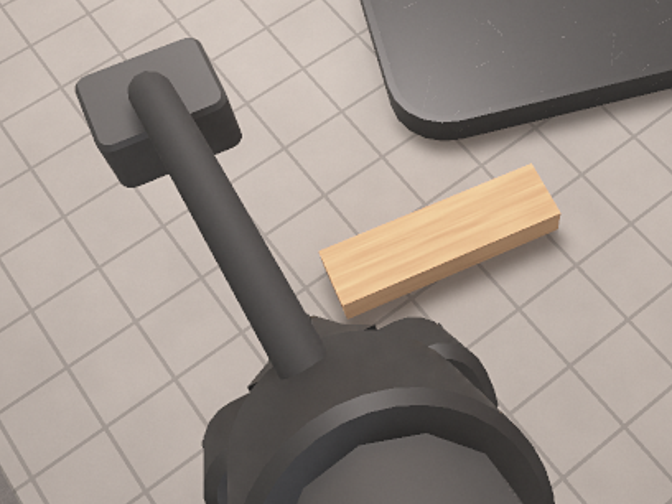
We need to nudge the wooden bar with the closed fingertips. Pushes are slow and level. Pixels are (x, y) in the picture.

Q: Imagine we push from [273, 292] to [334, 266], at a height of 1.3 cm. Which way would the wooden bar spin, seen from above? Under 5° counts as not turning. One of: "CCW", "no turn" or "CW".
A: no turn
